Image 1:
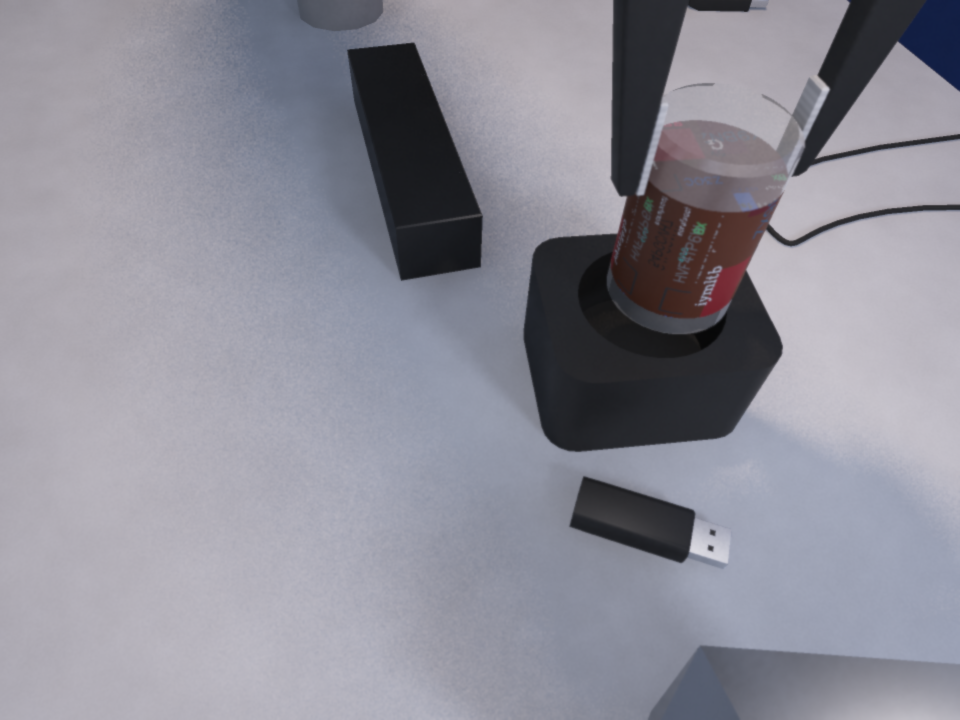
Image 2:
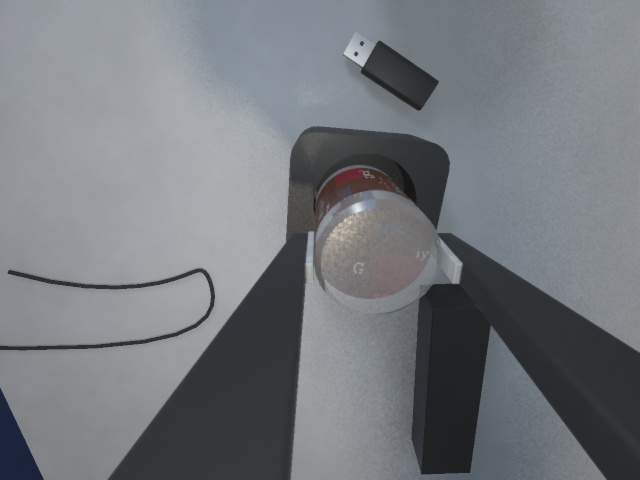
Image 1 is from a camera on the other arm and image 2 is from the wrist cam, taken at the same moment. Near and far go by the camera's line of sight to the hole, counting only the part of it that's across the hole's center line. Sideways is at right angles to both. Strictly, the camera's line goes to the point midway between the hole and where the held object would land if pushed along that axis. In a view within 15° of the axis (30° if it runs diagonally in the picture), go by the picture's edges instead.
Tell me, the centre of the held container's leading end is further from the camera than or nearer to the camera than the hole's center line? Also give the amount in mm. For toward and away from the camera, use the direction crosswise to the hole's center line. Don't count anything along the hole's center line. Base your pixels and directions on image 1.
Further, 1.9 mm
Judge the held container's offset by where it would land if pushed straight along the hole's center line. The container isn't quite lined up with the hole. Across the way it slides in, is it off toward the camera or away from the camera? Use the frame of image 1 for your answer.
away
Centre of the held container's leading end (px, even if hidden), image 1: [666, 291]
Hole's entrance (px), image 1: [651, 299]
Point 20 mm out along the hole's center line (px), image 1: [667, 254]
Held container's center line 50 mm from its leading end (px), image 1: [712, 161]
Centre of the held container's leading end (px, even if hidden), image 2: [357, 206]
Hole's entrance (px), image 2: [365, 205]
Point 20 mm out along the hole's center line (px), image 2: [370, 218]
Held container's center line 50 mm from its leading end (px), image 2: [373, 248]
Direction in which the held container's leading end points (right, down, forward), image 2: [-0.01, -0.36, 0.93]
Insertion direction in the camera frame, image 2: [0.00, -0.36, 0.93]
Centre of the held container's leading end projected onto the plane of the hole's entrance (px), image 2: [356, 204]
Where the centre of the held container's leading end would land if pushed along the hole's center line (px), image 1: [663, 298]
